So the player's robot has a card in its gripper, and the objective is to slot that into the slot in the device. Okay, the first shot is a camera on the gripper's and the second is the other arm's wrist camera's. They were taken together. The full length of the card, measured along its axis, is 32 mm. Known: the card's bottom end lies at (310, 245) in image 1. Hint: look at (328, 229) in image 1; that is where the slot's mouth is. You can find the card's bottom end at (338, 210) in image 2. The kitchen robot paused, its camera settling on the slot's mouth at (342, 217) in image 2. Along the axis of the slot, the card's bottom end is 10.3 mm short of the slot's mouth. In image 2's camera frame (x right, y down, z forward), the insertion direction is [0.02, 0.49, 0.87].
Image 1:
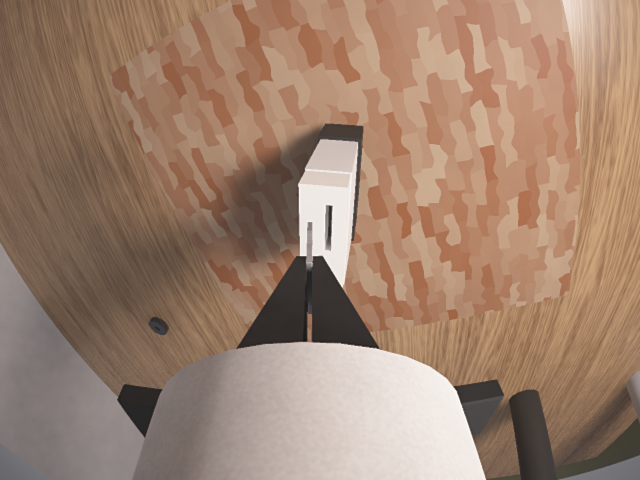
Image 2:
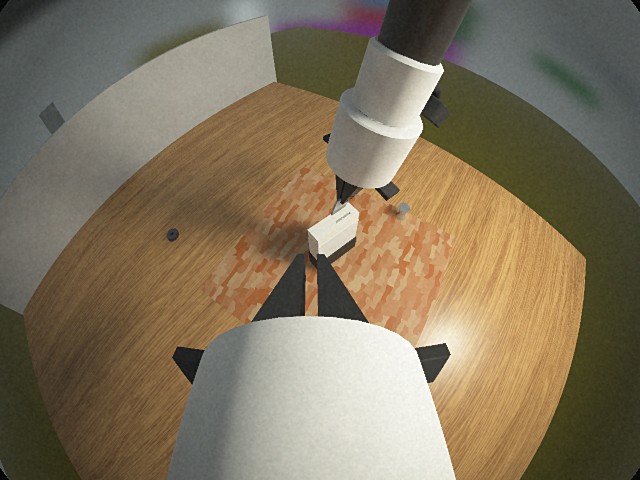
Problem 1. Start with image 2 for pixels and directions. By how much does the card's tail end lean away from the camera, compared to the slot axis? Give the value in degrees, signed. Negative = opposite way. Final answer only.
-3.4
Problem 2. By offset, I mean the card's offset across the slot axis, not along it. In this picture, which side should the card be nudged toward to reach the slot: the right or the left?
It should be nudged toward the right.
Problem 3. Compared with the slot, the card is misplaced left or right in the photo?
Left
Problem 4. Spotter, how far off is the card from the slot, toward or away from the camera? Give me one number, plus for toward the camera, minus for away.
-2 mm
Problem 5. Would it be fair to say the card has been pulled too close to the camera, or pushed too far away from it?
pushed
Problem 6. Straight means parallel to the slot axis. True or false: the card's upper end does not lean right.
false
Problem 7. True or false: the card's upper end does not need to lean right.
true
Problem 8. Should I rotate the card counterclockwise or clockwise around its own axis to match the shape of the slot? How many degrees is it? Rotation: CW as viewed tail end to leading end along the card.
Clockwise, 1.8 degrees
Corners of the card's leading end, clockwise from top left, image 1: (307, 221), (312, 221), (313, 268), (308, 268)
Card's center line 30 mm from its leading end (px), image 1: (310, 286)
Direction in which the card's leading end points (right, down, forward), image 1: [-0.02, -0.48, 0.88]
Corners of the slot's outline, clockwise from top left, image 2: (334, 221), (349, 211), (350, 213), (336, 223)
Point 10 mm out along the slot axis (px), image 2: (343, 212)
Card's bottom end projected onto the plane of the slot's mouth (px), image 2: (337, 215)
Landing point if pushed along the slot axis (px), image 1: (314, 233)
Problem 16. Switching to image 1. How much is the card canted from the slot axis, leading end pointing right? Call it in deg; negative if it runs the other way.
-8.7
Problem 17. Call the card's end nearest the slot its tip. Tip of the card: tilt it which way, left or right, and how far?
8.7° to the right
